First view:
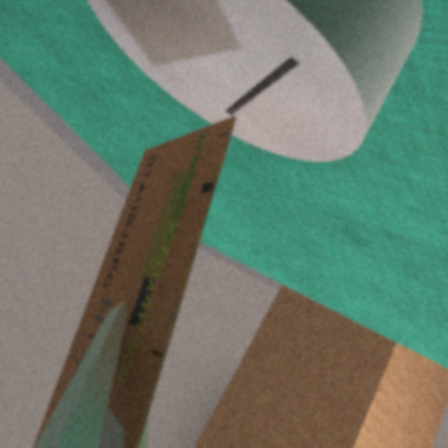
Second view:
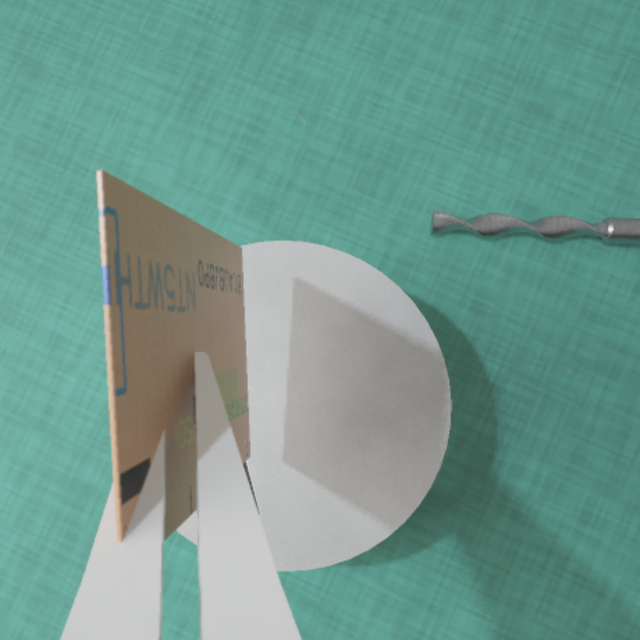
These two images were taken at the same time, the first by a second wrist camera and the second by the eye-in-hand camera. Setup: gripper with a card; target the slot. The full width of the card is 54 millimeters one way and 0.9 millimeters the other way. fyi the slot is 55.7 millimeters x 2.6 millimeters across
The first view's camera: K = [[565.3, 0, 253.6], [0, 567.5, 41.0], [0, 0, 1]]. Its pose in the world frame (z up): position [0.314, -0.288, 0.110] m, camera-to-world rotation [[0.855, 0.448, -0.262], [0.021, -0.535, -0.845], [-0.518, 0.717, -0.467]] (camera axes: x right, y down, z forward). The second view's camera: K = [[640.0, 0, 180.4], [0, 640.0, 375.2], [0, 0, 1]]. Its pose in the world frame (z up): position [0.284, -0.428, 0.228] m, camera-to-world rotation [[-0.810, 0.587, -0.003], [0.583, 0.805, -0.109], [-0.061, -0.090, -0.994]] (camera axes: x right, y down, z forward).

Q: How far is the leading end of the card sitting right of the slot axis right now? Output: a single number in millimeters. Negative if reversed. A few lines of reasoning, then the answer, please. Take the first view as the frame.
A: Leading end at (185, 135), slot at (256, 90)
Gap along the axis ≈ 17.9 mm
Pushed straight in, it lands at (219, 88)
Its miss has a component of 31.6 px left
Scale that way ≈ 3.43 px/mm
Offset = 31.6 / 3.43 = 9.2 mm
Final answer: -9.2
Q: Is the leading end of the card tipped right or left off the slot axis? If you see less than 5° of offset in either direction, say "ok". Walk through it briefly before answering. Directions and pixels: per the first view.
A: Leading end at (185, 135)
30 mm back along its center line: (149, 239)
If it were straight, that would be at (119, 225)
The difference has a component of 32.2 px right
At about 3.81 px/mm, that's 32.2 / 3.81 = 8.5 mm
Its back end leans asin(8.5 / 30) = 16° that way, so its leading end points left
Final answer: left
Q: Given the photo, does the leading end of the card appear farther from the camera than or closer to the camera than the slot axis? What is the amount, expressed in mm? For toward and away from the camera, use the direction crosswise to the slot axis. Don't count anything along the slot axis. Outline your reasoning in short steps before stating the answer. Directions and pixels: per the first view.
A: Leading end at (185, 135), slot at (256, 90)
Gap along the axis ≈ 17.9 mm
Pushed straight in, it lands at (219, 88)
Its miss has a component of 19.4 px farther from the camera
Scale that way ≈ 1.34 px/mm
Offset = 19.4 / 1.34 = 14.5 mm
Final answer: 14.5 mm farther
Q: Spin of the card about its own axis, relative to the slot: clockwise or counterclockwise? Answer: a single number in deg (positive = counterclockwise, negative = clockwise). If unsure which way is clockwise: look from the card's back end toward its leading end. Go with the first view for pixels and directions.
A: -14
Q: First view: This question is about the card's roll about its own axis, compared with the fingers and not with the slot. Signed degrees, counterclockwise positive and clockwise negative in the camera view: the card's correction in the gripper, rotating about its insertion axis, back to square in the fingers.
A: -3°
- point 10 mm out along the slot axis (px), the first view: (237, 118)
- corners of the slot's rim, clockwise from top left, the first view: (224, 110), (290, 56), (299, 63), (230, 115)
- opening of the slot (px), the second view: (230, 419)
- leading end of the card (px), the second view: (244, 353)
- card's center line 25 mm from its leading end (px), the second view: (221, 357)
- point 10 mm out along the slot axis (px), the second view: (230, 418)
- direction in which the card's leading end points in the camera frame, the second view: [0.30, -0.07, 0.95]
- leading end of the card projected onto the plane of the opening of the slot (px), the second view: (242, 360)
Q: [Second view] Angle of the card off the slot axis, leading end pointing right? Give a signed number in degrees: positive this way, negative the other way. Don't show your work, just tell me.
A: 14
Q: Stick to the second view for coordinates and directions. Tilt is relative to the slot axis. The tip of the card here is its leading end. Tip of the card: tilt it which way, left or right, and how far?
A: 14° to the left
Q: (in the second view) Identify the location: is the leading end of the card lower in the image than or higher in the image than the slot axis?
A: higher
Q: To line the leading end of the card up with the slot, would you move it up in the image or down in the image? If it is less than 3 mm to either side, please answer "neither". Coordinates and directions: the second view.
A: down
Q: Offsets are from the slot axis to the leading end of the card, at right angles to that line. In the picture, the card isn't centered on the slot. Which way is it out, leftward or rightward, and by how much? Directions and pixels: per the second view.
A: Rightward, 3.7 mm
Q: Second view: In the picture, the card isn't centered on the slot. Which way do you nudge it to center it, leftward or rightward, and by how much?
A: Leftward, 3.7 mm
